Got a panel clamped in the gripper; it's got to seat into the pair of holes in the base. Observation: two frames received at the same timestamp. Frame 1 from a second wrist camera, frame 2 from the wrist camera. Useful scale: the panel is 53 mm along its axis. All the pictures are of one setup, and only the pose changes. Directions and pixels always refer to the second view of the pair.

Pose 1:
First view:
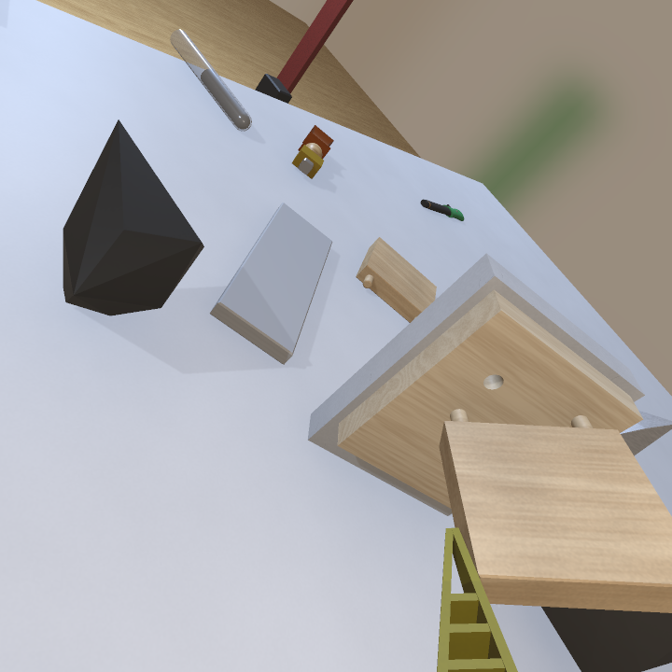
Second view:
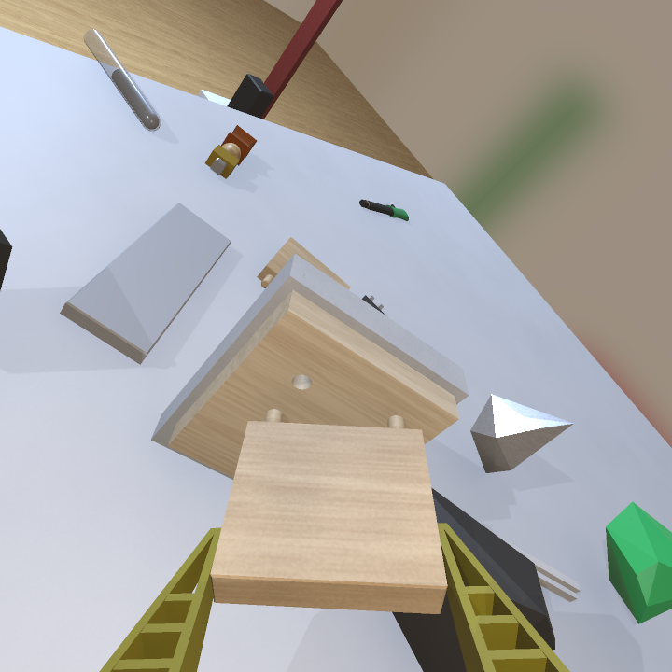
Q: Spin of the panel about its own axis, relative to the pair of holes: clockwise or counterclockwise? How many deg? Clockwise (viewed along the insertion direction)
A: 35° counterclockwise

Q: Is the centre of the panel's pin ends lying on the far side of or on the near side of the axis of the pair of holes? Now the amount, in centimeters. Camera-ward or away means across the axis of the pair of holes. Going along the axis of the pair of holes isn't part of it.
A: 0.20 cm to the far side

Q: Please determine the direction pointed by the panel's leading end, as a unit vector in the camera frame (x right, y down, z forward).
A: [0.03, -0.53, 0.85]

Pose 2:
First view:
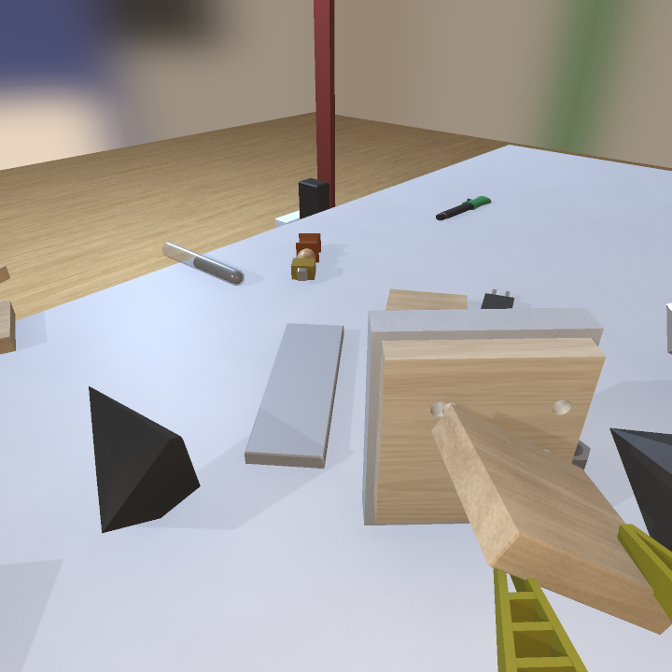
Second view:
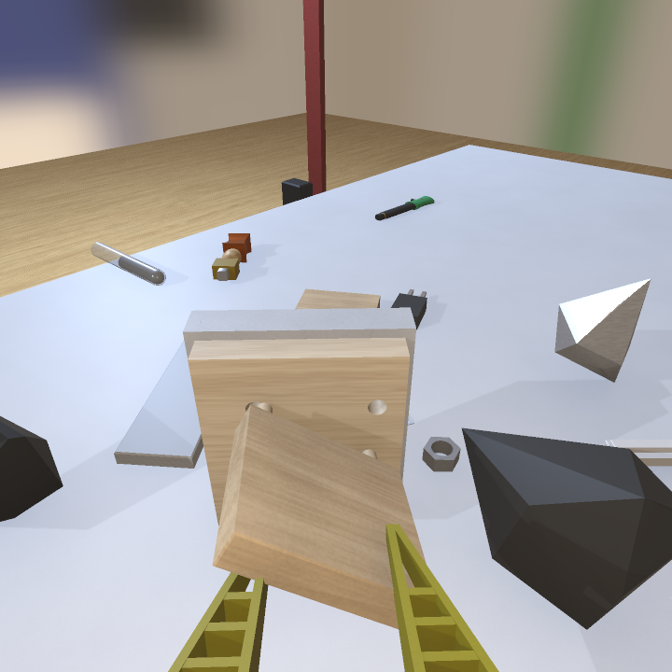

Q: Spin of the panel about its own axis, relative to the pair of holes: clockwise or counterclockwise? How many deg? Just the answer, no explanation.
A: 31° clockwise

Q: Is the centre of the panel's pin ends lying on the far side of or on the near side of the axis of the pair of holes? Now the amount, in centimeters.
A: 0.82 cm to the far side

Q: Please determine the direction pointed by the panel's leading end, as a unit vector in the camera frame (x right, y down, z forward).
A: [-0.08, -0.41, 0.91]

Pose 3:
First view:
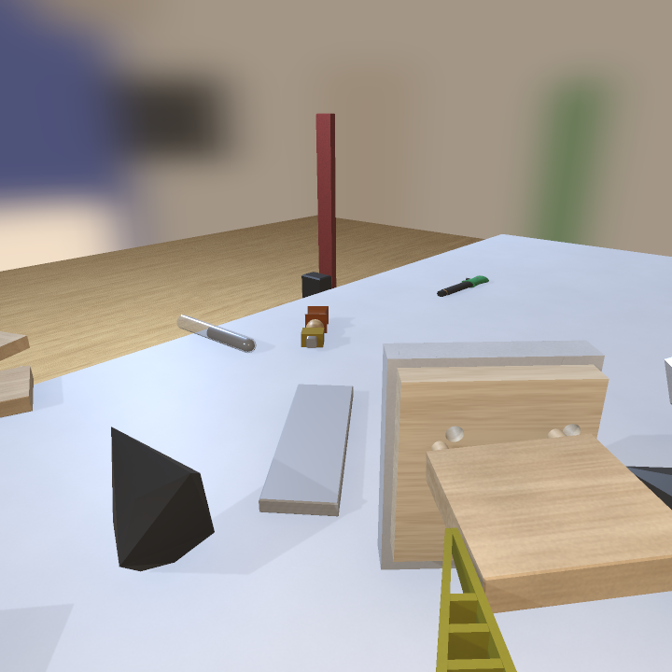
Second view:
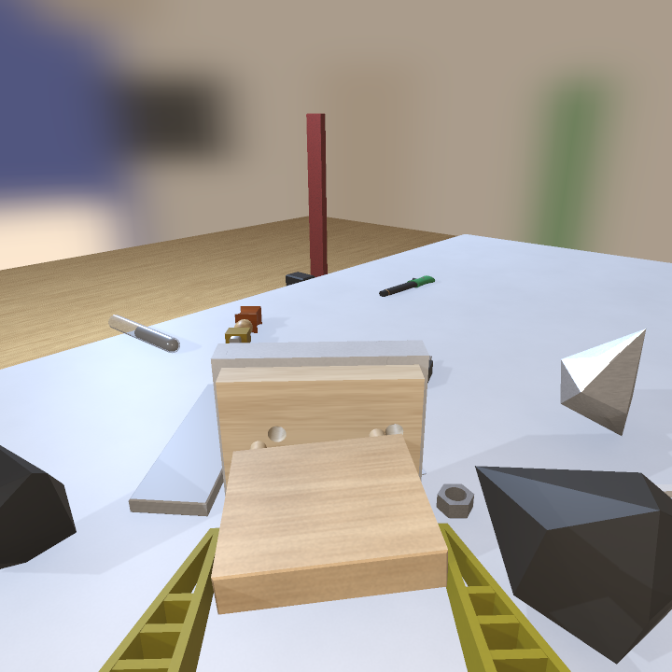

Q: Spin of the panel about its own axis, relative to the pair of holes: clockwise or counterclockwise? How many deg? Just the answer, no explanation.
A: 3° counterclockwise

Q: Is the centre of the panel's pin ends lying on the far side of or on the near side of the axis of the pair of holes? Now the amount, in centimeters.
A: 0.14 cm to the far side

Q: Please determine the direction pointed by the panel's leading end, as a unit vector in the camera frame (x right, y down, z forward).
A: [-0.09, -0.34, 0.94]

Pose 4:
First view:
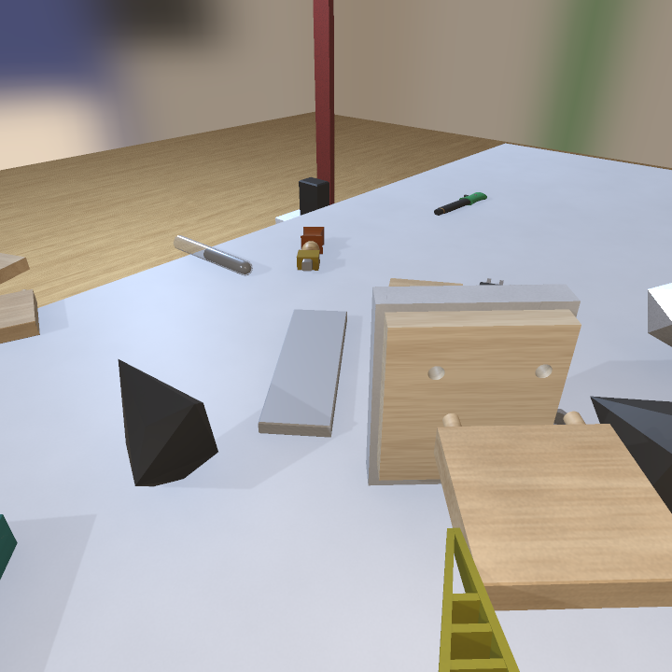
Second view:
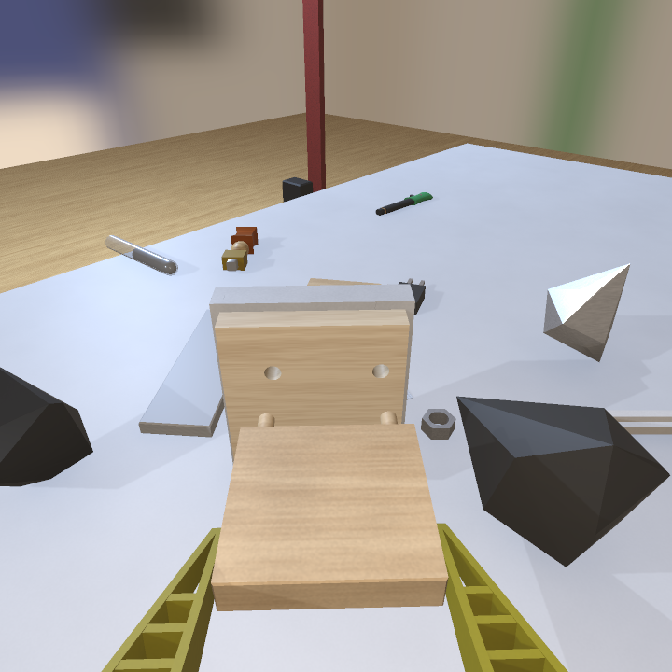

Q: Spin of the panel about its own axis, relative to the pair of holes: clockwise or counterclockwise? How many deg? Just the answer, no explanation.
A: 0°

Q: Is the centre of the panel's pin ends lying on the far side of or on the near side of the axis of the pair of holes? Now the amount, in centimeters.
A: 0.00 cm

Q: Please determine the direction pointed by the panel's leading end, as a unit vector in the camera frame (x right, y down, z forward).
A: [-0.02, -0.53, 0.85]
